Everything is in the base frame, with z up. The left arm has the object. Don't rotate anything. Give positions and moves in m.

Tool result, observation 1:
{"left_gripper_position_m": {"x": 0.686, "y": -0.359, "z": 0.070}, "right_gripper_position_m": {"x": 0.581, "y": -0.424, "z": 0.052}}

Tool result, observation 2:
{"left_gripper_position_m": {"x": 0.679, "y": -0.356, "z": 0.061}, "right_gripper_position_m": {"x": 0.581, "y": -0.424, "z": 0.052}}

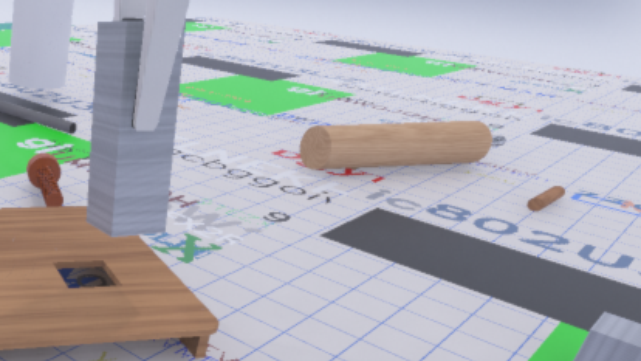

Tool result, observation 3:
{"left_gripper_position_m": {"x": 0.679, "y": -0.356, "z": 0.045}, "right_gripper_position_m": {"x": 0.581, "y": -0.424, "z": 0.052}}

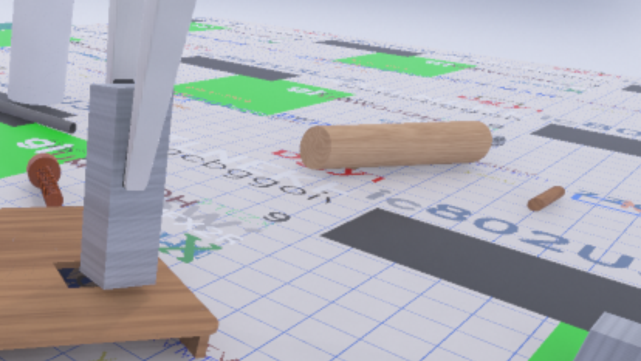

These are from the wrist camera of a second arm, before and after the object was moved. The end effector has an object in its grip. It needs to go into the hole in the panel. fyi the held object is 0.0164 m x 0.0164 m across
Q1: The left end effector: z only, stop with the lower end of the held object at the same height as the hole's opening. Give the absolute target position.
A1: {"x": 0.679, "y": -0.356, "z": 0.042}
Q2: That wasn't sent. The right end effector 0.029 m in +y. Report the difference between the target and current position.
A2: {"x": 0.000, "y": 0.029, "z": 0.000}
